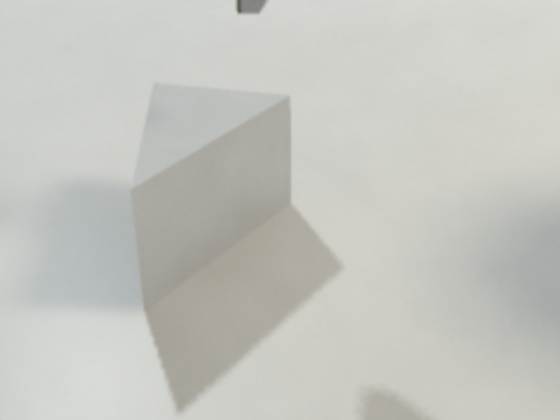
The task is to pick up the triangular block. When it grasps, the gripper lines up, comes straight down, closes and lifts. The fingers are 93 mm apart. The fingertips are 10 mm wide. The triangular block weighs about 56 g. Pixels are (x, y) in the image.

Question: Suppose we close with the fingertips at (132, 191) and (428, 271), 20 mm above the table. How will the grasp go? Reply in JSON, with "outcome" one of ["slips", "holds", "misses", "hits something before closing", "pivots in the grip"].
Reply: {"outcome": "holds"}
